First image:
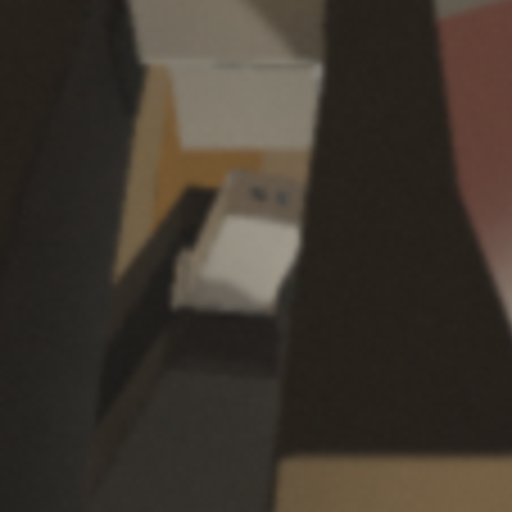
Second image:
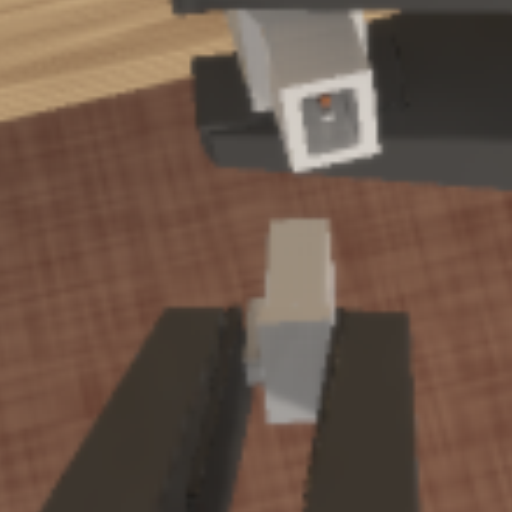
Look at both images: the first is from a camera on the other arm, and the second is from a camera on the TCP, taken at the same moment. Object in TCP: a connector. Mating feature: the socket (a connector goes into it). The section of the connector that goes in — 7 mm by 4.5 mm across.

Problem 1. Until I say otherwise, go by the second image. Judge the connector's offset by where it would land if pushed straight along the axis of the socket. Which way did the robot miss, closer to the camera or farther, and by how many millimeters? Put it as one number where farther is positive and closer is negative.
-2 mm
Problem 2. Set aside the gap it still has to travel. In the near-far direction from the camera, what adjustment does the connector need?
Move it farther from the camera.
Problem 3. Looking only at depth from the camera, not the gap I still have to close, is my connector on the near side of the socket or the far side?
It's on the near side.
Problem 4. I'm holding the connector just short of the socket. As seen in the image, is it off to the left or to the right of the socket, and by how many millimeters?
To the left, 6 mm
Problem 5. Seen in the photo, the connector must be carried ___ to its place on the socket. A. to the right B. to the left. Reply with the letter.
A
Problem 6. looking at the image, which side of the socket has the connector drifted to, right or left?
left
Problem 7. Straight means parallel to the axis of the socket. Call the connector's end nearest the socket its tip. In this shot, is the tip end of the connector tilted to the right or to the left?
It's tilted to the right.
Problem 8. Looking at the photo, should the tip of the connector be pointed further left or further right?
It should be pointed further left.
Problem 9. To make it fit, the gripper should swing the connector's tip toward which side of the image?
Left
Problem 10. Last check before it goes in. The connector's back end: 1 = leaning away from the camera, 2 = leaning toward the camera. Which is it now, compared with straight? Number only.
2
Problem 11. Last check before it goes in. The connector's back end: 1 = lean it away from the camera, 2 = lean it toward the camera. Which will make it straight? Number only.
1
